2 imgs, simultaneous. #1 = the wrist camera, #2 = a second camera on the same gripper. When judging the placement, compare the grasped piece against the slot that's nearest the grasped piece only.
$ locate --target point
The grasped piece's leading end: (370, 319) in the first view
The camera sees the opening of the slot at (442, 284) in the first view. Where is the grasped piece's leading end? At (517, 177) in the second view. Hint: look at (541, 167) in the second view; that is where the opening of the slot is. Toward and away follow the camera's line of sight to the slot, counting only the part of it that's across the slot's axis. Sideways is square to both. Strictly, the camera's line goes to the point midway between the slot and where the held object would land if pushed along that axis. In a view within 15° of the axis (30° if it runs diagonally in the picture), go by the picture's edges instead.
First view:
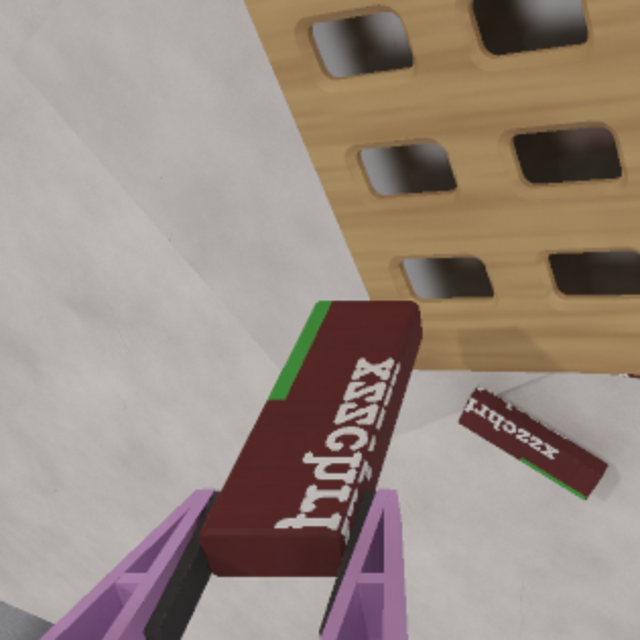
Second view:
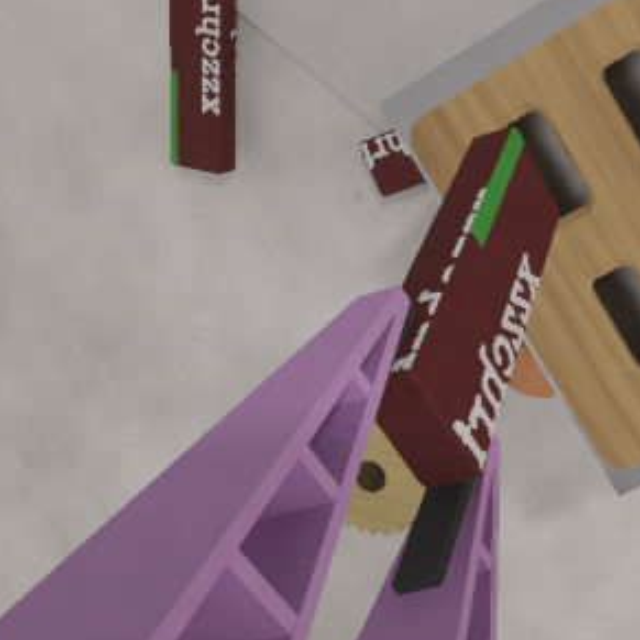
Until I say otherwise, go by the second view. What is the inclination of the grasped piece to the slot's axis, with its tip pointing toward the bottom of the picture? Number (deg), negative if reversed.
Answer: -21
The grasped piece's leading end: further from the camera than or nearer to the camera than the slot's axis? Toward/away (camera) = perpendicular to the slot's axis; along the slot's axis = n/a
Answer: Nearer
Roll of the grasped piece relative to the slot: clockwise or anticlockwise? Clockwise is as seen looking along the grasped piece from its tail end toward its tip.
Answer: Clockwise
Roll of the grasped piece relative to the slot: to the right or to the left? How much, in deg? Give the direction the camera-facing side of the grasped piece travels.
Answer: Right, 13°
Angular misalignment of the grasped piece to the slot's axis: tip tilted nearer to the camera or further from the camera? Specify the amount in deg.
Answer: Further, 1°
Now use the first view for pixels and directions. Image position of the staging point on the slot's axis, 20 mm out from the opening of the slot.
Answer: (393, 336)
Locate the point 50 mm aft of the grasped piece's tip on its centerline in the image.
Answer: (300, 491)
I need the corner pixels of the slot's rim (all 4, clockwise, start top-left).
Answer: (392, 263), (478, 260), (493, 305), (409, 306)
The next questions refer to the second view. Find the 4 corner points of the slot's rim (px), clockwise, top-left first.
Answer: (491, 132), (534, 107), (590, 202), (547, 226)
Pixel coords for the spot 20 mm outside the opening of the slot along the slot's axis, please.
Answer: (498, 189)
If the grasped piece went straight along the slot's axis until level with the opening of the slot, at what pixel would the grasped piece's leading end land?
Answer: (567, 152)
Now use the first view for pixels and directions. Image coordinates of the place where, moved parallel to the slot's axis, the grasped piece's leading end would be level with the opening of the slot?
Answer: (432, 256)
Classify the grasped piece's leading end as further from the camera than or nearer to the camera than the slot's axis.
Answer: Nearer
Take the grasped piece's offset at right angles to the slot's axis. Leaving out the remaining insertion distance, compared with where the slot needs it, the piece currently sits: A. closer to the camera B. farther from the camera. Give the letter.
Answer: A
